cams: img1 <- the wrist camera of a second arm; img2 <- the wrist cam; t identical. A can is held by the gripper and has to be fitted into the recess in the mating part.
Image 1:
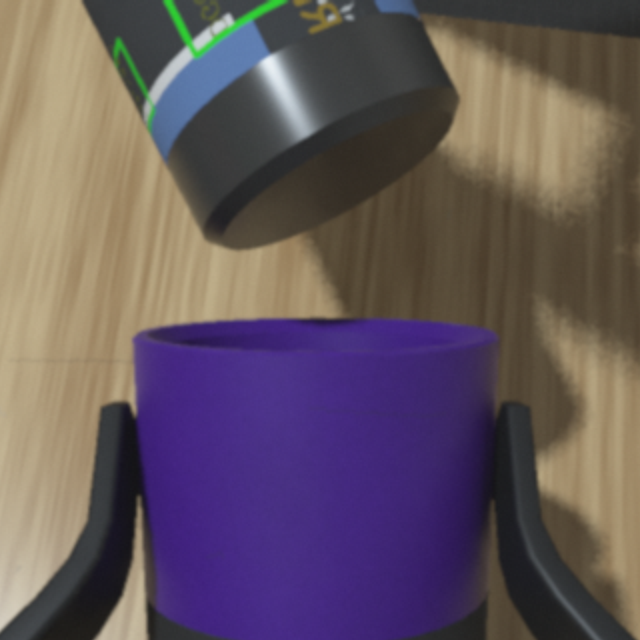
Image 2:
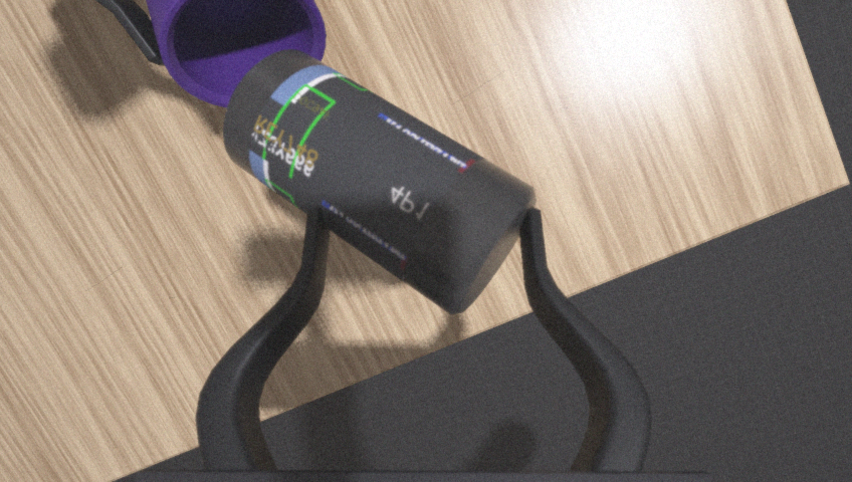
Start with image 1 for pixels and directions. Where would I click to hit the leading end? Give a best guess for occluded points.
[337, 185]
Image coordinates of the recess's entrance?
[316, 331]
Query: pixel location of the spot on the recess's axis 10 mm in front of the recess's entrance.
[315, 257]
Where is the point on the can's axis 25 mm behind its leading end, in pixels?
[254, 23]
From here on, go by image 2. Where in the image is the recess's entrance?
[249, 49]
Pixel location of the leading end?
[271, 110]
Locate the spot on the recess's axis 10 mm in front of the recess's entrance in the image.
[257, 71]
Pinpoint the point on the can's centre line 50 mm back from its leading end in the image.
[401, 193]
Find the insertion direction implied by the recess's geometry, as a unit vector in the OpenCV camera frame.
[-0.40, -0.82, 0.41]
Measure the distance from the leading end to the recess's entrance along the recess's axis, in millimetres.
19.6 mm
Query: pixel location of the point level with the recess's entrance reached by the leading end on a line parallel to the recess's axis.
[255, 66]
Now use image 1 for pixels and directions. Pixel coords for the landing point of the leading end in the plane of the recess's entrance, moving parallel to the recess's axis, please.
[337, 327]
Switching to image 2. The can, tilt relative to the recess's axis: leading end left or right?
Left
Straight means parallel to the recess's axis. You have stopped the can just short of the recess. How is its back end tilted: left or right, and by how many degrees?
Right, 30°
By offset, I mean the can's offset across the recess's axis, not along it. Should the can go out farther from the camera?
No
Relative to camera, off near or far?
Far
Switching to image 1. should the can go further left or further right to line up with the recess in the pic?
further left
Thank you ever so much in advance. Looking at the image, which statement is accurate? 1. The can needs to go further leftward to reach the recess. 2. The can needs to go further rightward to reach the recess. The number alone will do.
1
